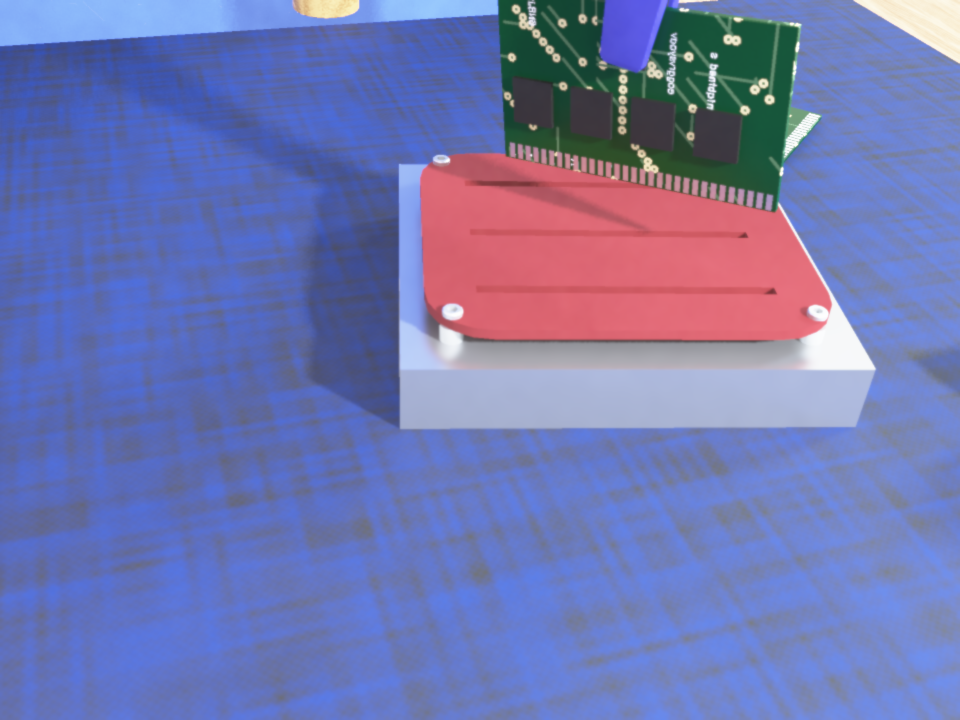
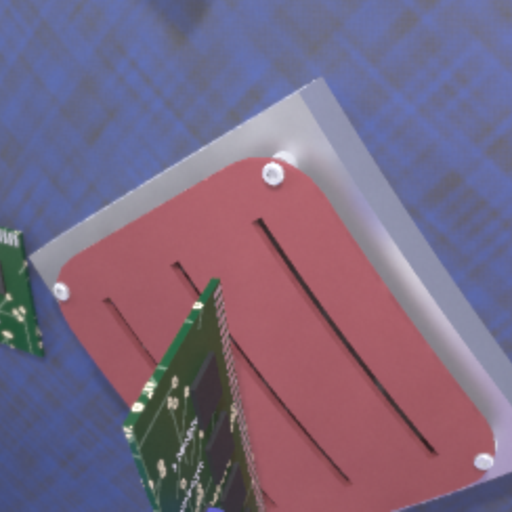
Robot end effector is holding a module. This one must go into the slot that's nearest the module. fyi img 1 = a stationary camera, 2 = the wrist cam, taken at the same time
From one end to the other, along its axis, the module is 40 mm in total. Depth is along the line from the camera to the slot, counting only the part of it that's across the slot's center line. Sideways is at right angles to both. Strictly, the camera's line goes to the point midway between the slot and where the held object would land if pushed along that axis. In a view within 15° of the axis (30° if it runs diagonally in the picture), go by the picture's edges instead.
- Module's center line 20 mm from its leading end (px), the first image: (636, 96)
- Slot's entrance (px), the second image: (262, 384)
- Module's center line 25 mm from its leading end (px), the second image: (202, 500)
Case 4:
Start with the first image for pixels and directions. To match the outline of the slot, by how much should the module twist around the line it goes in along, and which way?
Anticlockwise, 33°.
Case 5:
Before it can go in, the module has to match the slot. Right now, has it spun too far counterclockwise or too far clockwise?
clockwise
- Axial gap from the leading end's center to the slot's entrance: 14.7 mm
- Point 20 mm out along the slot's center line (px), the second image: (230, 439)
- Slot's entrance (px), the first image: (610, 233)
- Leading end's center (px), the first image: (634, 181)
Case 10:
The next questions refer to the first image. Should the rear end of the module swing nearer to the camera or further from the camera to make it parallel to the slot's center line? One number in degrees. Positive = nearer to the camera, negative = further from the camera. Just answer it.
-2
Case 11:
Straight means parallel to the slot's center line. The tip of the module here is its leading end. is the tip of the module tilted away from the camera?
yes
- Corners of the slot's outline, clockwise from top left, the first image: (470, 228), (745, 231), (748, 237), (470, 235)
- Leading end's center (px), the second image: (239, 409)
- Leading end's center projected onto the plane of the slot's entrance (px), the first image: (625, 239)
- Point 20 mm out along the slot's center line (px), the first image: (621, 154)
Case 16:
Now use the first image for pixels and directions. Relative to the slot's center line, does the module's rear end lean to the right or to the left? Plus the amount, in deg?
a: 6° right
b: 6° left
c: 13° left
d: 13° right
b
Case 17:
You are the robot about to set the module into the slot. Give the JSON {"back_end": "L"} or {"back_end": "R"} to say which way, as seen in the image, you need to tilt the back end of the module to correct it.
{"back_end": "R"}
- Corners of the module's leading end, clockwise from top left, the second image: (212, 281), (221, 283), (265, 506), (258, 505)
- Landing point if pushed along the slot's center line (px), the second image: (263, 370)
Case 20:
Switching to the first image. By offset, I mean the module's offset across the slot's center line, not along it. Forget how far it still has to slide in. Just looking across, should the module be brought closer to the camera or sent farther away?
farther away
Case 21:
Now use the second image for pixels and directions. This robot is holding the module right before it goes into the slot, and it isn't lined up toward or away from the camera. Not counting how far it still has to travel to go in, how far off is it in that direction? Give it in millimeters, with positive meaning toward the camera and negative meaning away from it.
+3.8 mm
